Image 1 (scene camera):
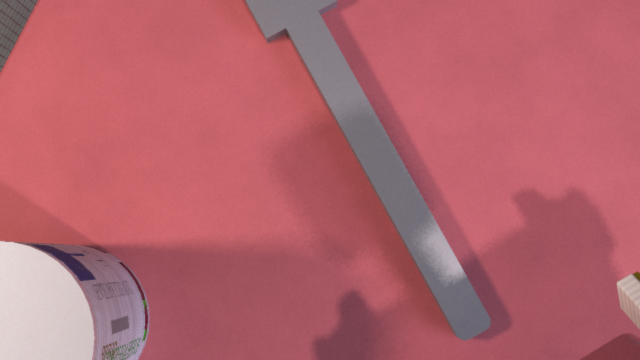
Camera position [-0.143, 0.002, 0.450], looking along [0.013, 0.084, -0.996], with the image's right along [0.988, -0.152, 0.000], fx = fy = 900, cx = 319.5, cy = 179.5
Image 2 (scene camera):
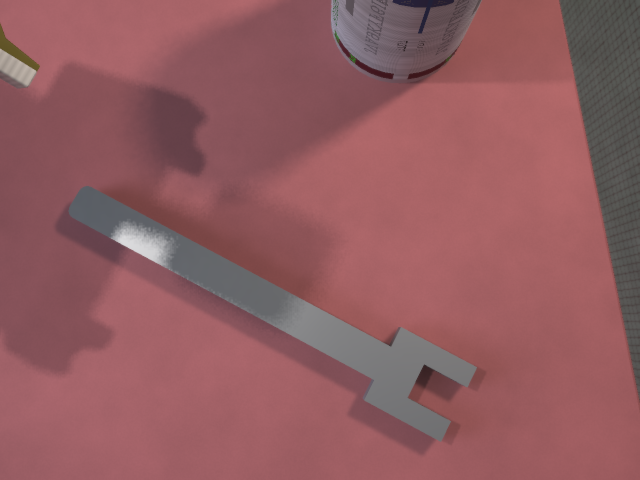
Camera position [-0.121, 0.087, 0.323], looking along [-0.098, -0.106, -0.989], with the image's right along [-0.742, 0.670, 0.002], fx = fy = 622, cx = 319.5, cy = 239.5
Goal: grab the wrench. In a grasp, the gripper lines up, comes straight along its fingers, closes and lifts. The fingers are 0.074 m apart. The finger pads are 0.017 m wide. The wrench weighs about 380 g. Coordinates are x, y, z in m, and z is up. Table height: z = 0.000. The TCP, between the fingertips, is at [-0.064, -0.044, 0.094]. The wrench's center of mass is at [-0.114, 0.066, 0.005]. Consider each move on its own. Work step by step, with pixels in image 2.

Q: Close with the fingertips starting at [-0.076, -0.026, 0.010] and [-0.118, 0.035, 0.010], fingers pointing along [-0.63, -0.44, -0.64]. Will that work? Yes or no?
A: Open fingertips: [104, 224] and [245, 257]
Their height above the table: 0.010 m
Way in: a finger hits the wrench at [249, 290].
Answer: No

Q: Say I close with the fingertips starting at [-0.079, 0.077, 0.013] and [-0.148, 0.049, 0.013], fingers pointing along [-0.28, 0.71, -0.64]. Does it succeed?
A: Open fingertips: [241, 372] and [308, 238]
Their height above the table: 0.013 m
Way in: clear.
The fingers overlap it by 0.006 m from their tips.
Width at the pads: 0.018 m
Once gripped, the pads press on it head-on.
Weight: about 380 g
Center of mass: [280, 308]
The pads can hold that.
Answer: Yes.

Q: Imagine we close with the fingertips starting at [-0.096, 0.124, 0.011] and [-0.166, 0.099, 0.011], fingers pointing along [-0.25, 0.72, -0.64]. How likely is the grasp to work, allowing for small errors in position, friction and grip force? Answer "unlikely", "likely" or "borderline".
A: Open fingertips: [331, 422] and [401, 288]
Their height above the table: 0.011 m
Way in: clear.
The fingers overlap it by 0.010 m from their tips.
Width at the pads: 0.017 m
Once gripped, the pads press on it head-on.
Weight: about 380 g
Center of mass: [280, 308]
The pads can hold that.
Answer: likely
